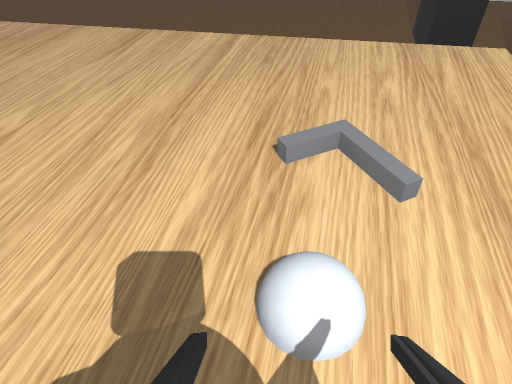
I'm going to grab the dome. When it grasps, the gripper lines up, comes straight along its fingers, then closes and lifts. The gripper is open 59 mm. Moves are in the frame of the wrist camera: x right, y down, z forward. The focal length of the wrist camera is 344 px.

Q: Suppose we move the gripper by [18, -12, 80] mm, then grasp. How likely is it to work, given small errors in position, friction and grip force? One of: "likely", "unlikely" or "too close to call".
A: unlikely
